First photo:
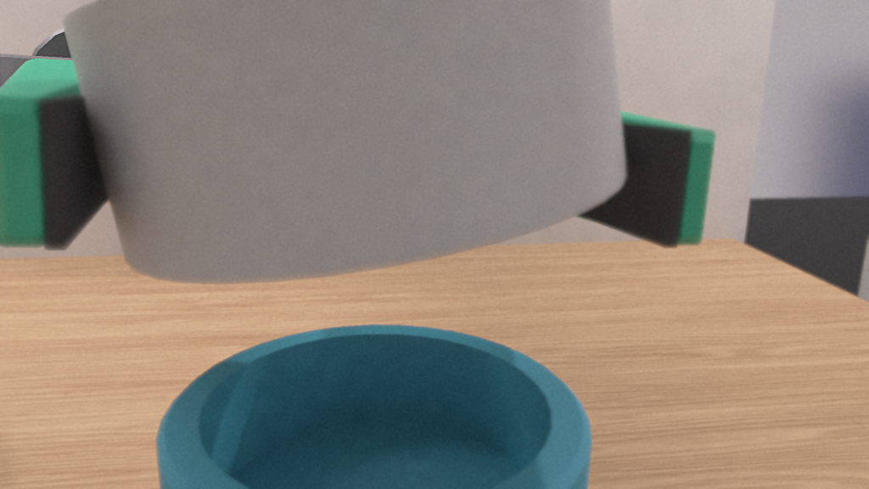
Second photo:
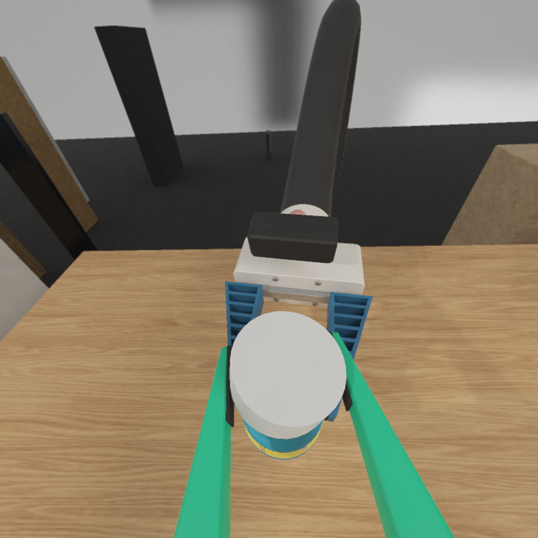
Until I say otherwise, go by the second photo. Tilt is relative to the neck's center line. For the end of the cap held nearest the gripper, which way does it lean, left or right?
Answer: right
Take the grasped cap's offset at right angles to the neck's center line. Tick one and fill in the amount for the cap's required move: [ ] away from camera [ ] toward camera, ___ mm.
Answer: Away from camera, 4 mm
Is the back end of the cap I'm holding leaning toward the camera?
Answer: Yes.
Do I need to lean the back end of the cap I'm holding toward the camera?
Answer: No.
